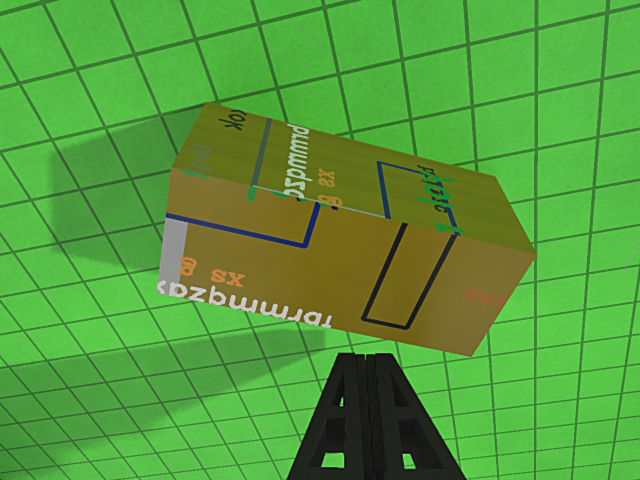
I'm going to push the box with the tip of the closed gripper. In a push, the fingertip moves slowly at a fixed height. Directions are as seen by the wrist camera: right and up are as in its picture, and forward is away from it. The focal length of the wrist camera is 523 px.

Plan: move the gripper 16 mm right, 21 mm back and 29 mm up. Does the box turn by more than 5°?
Yes.
